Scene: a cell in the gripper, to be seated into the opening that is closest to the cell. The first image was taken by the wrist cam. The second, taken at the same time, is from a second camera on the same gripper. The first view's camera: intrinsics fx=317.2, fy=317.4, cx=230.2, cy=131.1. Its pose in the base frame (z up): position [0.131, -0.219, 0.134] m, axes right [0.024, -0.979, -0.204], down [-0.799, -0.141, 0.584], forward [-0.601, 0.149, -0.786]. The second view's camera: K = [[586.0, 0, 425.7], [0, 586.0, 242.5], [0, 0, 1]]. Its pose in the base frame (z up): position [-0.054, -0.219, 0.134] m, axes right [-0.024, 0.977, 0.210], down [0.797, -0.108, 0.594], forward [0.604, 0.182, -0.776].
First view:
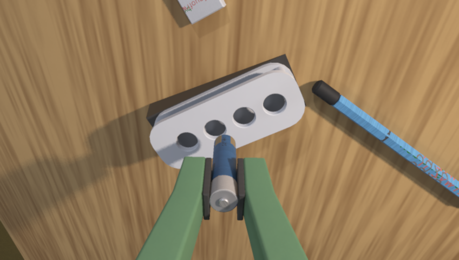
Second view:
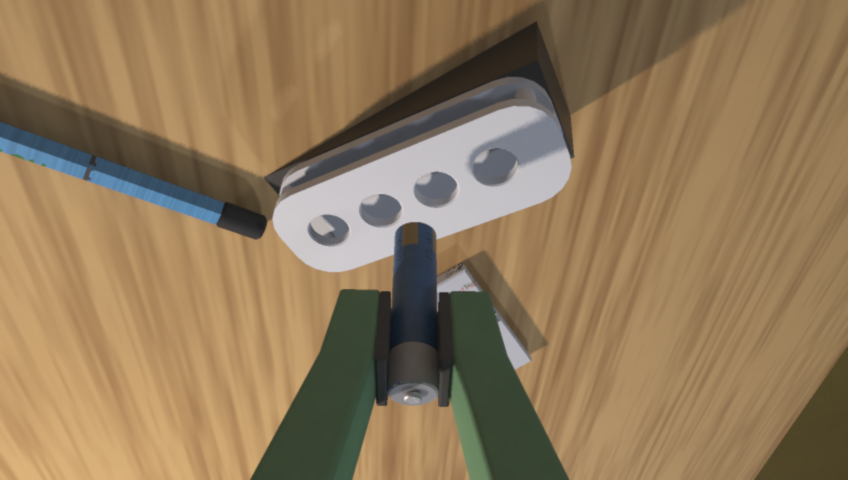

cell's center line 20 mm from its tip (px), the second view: (414, 298)
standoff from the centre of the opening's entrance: 16.1 mm
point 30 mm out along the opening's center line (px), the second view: (438, 269)
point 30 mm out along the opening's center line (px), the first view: (212, 163)

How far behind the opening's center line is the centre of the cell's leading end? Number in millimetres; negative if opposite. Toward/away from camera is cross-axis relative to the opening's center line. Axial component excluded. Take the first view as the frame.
-2.0
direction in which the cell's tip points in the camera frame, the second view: [0.00, -0.74, 0.67]
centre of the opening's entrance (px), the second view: (436, 190)
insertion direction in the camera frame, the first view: [-0.01, -0.51, 0.86]
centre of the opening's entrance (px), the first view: (214, 130)

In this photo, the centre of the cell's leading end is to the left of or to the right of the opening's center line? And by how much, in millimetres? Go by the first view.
5.4 mm right

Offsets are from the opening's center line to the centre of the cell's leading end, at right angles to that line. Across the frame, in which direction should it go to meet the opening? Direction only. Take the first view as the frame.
left

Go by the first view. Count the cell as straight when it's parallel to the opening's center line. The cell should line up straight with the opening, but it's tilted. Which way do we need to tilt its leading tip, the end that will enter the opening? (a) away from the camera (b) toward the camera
b

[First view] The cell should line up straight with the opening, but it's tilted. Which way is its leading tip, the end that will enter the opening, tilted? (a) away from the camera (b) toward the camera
a
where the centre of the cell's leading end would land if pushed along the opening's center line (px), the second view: (416, 194)
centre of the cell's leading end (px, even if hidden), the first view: (224, 143)
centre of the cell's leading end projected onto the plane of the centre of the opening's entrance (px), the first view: (225, 127)
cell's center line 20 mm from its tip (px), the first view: (224, 165)
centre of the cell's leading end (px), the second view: (415, 235)
